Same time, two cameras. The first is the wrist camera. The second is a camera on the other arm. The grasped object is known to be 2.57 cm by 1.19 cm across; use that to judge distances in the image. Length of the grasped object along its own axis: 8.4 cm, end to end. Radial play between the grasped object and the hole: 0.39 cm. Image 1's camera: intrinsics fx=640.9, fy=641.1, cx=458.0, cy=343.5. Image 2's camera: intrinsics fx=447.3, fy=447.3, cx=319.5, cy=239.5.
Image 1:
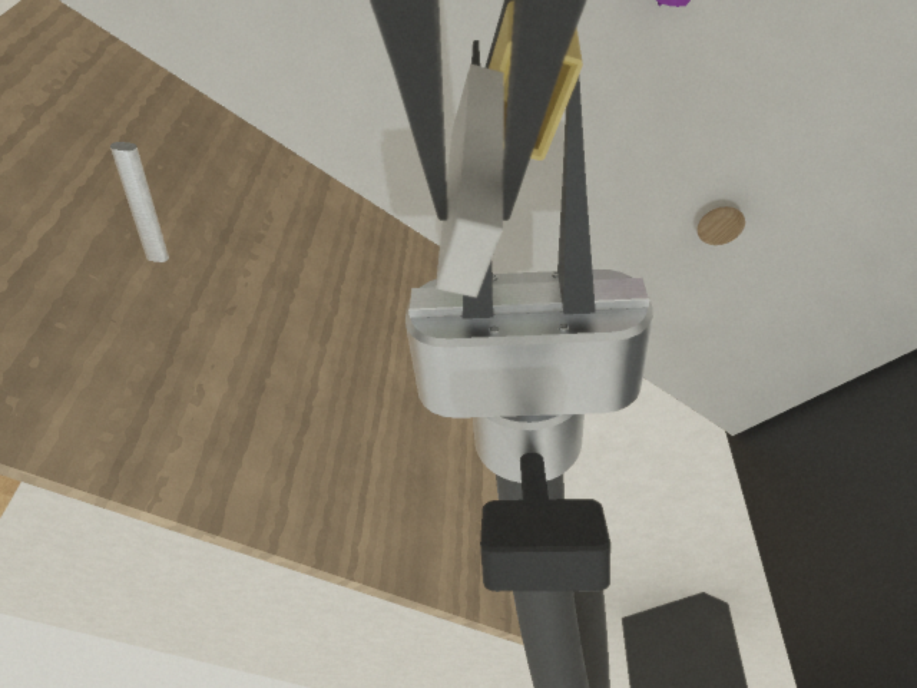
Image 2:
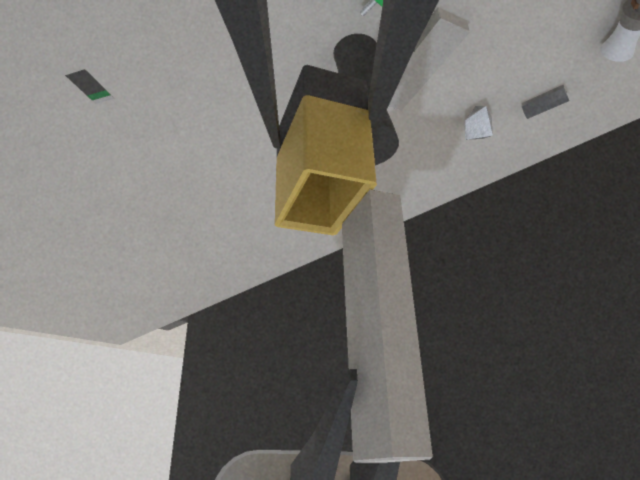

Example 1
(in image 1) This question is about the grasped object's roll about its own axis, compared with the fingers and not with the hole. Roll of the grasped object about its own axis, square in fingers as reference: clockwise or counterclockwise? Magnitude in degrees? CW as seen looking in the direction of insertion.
Clockwise, 15 degrees

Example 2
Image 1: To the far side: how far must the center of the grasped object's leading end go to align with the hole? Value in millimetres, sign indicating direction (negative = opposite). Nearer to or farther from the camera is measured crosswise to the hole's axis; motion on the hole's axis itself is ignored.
1.5

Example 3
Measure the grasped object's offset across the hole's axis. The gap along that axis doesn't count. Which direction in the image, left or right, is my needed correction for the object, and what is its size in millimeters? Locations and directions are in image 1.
Right, 17.8 mm

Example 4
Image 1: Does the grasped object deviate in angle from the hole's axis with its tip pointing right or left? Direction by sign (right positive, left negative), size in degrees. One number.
0

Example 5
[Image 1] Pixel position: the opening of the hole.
(527, 105)

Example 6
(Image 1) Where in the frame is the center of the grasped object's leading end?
(477, 101)

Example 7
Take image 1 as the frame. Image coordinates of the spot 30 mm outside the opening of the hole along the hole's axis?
(529, 152)

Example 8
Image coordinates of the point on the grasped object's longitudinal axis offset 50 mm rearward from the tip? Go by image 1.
(472, 185)

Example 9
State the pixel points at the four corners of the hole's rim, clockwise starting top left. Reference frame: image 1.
(515, 52), (571, 67), (538, 152), (487, 139)

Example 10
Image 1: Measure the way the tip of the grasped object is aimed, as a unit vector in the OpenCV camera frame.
[0.05, -0.75, 0.65]

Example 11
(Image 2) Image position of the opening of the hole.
(322, 206)

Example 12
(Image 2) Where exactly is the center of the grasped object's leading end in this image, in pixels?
(369, 209)

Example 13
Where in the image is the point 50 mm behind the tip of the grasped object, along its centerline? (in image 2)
(380, 341)

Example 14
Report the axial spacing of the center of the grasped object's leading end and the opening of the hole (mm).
0.2 mm

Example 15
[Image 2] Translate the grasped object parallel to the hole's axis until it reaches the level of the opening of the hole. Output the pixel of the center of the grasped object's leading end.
(369, 209)

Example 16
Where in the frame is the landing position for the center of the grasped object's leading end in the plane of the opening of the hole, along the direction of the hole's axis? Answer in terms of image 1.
(477, 101)

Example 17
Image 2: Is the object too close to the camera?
No.

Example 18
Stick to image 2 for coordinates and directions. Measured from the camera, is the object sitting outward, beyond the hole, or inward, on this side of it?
Outward
